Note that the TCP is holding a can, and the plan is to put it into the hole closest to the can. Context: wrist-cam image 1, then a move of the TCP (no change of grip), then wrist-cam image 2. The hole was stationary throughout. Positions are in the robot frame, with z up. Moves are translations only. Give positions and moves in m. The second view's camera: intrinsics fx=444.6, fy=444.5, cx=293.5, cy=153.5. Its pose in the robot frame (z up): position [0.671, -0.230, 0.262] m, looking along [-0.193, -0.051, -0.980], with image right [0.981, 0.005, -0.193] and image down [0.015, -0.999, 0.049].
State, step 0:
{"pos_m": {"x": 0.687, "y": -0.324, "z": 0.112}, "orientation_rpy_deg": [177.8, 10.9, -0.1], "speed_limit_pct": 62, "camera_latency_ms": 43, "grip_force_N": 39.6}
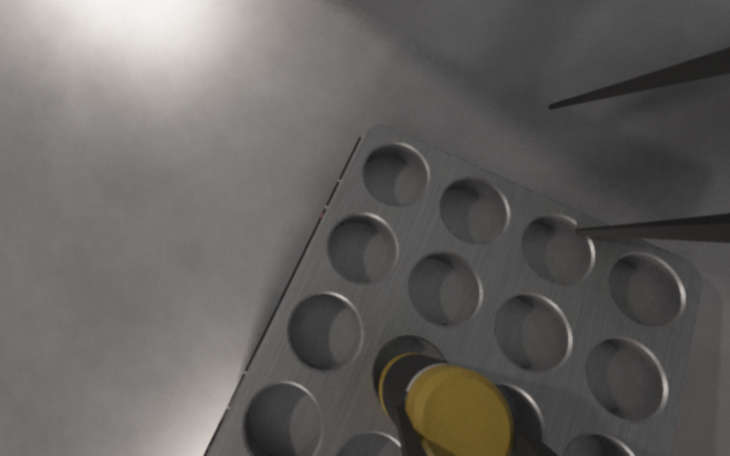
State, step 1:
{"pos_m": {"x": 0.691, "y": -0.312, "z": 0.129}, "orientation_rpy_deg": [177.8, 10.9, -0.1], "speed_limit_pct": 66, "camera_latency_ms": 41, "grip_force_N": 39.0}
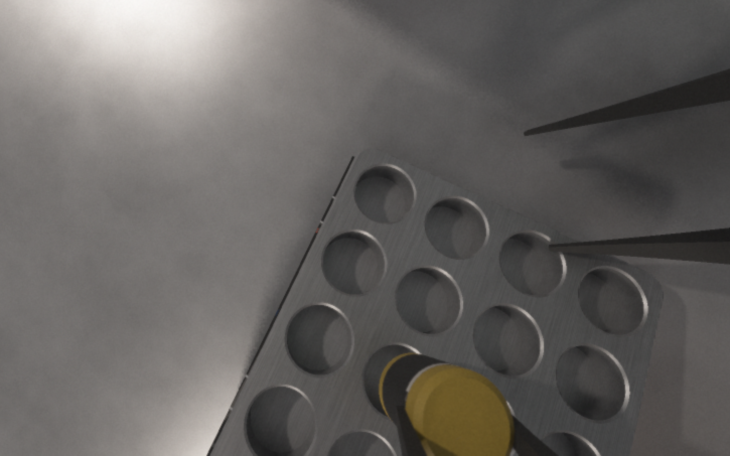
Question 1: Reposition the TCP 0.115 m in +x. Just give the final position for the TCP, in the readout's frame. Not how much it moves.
{"x": 0.806, "y": -0.312, "z": 0.129}
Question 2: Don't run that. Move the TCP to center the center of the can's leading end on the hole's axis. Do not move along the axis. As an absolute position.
{"x": 0.690, "y": -0.312, "z": 0.129}
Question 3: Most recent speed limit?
66%
